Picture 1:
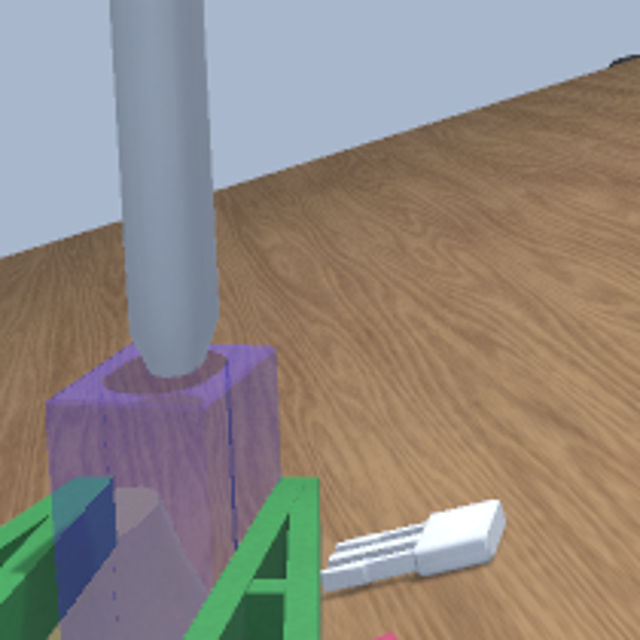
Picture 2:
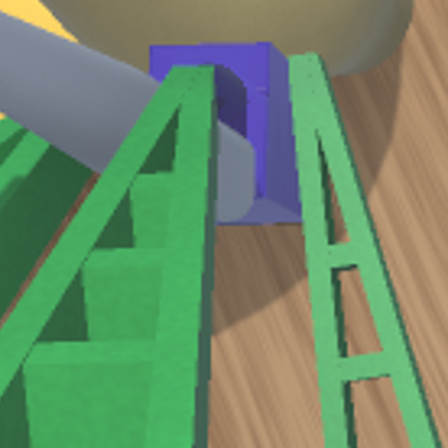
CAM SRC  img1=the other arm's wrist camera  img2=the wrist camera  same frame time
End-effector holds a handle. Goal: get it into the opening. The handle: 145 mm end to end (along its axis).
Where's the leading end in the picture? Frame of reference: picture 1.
(177, 366)
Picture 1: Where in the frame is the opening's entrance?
(166, 370)
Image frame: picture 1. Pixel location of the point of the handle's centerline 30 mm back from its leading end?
(158, 33)
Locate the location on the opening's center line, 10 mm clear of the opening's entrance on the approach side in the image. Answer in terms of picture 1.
(160, 268)
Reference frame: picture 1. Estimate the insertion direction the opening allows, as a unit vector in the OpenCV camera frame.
[0.00, 0.98, 0.18]
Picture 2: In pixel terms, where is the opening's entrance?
(206, 120)
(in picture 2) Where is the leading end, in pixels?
(235, 181)
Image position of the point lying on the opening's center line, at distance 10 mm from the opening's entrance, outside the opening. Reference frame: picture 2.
(187, 108)
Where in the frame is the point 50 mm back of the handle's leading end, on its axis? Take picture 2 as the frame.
(125, 124)
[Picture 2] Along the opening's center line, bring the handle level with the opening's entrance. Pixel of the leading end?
(240, 183)
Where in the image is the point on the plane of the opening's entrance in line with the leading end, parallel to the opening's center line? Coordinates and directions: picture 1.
(179, 399)
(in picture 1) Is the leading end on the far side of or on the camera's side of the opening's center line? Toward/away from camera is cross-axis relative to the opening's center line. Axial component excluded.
Camera's side
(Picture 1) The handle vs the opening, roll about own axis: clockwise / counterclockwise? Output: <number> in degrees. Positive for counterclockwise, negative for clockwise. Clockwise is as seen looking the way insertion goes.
0.0
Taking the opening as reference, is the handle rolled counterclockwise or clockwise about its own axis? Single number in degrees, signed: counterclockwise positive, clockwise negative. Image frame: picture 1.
0.0
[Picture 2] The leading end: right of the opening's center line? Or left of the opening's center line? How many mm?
Right, 5 mm
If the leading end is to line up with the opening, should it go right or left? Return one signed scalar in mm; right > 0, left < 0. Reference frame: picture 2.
-5
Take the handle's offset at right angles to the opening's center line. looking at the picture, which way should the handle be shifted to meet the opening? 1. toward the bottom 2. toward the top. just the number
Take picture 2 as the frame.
2
